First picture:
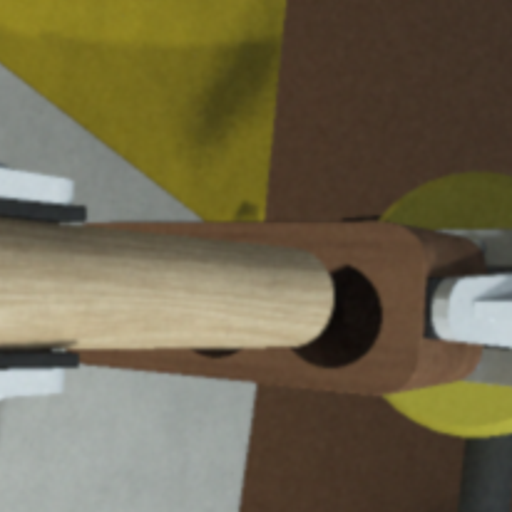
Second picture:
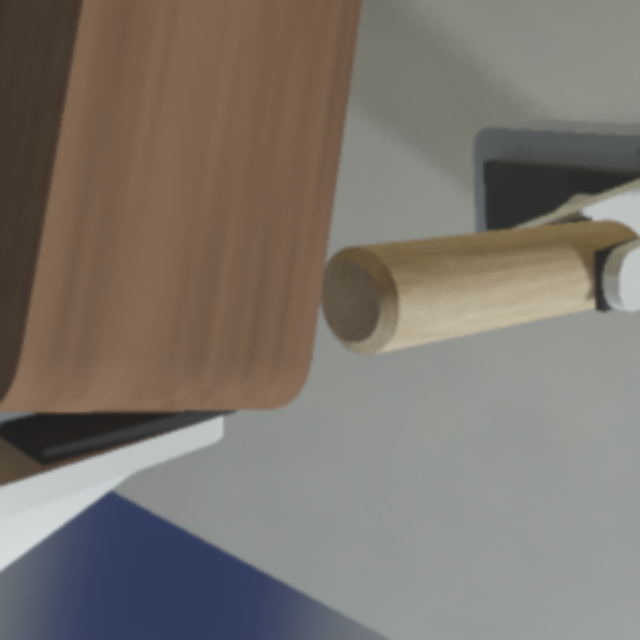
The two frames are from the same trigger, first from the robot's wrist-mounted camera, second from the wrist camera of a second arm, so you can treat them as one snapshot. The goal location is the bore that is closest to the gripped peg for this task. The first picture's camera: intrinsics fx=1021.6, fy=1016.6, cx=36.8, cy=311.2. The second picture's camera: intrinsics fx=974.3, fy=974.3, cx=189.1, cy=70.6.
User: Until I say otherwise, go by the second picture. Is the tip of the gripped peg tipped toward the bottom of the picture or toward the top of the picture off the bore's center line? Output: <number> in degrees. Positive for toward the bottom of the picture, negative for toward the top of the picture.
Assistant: 9

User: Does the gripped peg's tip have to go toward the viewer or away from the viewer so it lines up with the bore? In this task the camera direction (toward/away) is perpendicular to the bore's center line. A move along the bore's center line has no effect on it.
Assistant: toward

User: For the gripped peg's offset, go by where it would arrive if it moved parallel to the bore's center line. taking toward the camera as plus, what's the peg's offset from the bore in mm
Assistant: -3.7 mm

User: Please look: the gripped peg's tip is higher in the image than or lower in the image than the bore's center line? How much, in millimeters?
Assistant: 3.7 mm lower
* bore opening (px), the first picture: [329, 314]
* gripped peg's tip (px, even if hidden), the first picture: [295, 297]
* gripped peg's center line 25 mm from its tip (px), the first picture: [201, 293]
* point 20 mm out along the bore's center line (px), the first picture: [283, 315]
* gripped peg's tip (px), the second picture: [349, 301]
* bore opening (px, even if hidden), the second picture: [248, 265]
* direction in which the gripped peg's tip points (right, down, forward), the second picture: [-0.79, -0.04, -0.61]
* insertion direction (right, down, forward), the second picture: [-0.78, -0.20, -0.59]
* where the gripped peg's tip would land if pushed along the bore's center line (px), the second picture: [228, 291]
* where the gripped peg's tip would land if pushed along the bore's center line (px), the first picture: [350, 298]

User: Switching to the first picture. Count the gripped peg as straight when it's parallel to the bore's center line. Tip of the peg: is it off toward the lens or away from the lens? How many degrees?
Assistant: Toward the lens, 9°

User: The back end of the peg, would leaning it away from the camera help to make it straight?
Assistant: No
